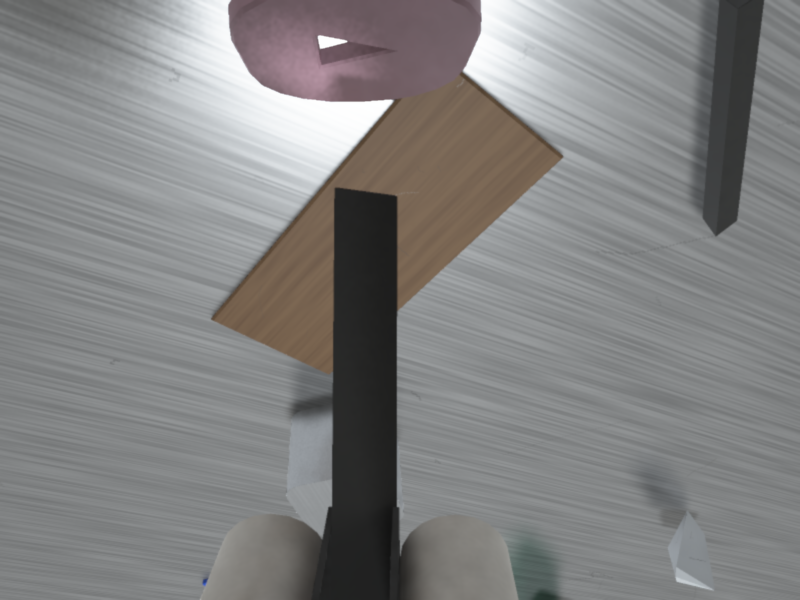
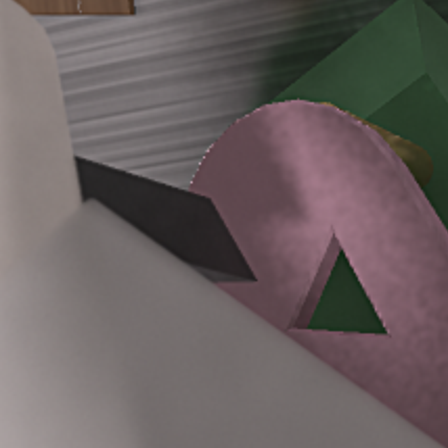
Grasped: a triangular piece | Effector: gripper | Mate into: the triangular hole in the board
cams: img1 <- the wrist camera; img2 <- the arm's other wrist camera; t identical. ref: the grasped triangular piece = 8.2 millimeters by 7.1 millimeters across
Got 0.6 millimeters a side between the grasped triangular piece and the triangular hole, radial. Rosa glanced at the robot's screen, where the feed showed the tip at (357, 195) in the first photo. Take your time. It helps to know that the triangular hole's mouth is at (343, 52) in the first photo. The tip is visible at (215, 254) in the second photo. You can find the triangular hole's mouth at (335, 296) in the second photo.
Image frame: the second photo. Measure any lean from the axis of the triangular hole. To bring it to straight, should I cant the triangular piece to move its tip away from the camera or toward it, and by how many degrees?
Tip toward the camera, 6°
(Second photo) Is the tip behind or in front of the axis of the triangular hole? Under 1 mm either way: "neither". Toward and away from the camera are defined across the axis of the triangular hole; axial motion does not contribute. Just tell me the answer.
behind
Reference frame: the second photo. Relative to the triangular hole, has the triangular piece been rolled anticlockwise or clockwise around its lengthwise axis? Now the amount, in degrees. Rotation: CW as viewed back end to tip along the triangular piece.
anticlockwise, 4°
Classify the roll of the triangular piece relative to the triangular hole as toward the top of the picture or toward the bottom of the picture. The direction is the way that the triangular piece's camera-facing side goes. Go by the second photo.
up
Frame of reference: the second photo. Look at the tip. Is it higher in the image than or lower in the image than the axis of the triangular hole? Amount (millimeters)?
0 mm
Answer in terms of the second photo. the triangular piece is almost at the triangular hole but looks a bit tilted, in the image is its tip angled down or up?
its tip is angled up.
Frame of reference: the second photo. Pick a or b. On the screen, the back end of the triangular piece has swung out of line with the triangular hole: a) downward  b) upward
a
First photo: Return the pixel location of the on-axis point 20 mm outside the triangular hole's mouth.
(351, 222)
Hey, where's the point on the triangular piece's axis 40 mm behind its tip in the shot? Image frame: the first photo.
(356, 536)
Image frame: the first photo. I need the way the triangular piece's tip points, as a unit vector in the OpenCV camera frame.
[0.00, -1.00, 0.08]
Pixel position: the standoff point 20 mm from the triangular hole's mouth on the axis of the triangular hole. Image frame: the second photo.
(204, 253)
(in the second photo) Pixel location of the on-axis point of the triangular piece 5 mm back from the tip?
(184, 245)
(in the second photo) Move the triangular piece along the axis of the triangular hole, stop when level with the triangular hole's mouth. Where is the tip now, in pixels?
(321, 290)
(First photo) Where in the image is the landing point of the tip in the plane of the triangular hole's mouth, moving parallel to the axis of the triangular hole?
(351, 55)
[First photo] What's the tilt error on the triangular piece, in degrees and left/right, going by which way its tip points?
3° right
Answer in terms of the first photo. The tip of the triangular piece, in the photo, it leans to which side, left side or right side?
right
